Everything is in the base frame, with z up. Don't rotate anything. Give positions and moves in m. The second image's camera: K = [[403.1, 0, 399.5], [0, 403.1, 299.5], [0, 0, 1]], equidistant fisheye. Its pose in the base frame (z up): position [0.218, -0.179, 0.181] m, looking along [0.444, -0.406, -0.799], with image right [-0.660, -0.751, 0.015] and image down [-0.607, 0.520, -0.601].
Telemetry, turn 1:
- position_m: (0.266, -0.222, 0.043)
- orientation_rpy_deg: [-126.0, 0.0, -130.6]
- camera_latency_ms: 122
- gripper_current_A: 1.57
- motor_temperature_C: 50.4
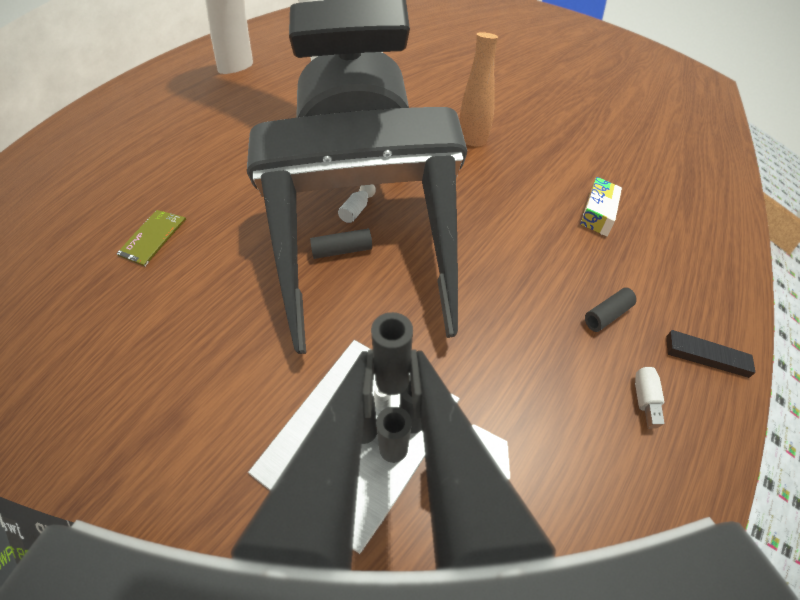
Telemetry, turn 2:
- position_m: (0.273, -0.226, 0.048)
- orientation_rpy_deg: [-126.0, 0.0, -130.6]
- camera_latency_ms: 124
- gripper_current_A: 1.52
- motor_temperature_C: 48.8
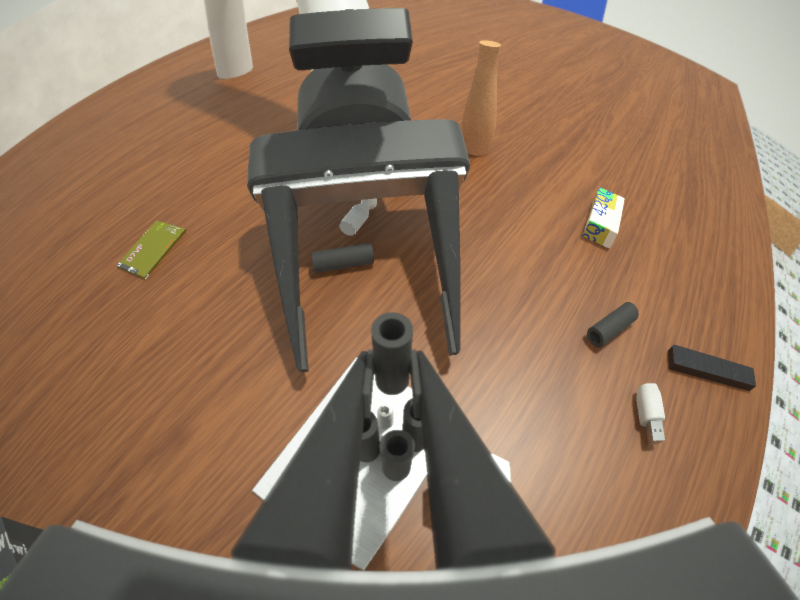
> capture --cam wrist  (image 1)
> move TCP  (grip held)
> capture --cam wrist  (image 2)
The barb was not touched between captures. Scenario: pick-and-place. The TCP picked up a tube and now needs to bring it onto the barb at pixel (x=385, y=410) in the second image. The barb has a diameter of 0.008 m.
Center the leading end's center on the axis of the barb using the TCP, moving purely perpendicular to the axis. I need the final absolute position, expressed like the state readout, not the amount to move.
(0.273, -0.222, 0.048)
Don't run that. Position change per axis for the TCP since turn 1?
(0.007, -0.004, 0.005)
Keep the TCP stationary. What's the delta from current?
(0.000, 0.000, 0.000)
